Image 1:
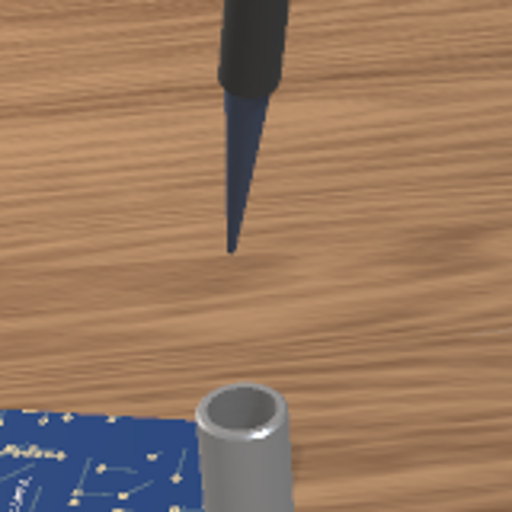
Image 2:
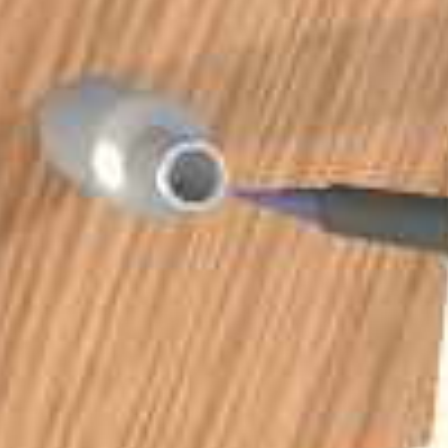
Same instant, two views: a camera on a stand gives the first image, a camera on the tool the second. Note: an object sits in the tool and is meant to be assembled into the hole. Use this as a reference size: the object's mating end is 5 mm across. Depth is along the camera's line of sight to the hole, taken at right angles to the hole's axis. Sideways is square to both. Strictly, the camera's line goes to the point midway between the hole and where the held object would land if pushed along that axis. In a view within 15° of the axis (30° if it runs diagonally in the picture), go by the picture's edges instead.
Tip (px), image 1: (231, 251)
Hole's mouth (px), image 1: (241, 408)
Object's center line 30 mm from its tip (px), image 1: (252, 46)
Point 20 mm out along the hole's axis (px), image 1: (231, 271)
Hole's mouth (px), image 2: (194, 176)
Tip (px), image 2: (234, 193)
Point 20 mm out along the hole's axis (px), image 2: (228, 191)
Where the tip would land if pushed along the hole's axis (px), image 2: (195, 175)
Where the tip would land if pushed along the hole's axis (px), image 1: (242, 408)

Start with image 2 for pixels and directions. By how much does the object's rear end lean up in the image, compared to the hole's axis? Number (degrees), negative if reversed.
+7

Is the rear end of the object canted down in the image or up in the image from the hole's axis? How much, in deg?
Up, 7 degrees

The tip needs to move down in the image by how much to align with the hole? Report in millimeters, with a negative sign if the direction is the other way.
+0.1

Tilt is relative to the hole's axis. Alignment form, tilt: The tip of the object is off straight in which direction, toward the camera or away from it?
The tip is off straight by 13° toward the camera.

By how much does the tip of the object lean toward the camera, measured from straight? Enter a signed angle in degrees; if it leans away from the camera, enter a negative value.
13°

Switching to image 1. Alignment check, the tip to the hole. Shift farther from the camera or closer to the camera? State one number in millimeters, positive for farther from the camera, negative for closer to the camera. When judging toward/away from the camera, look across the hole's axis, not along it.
0.0

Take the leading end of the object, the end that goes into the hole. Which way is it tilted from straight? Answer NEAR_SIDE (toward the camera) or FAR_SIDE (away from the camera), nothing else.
FAR_SIDE

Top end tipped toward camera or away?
toward
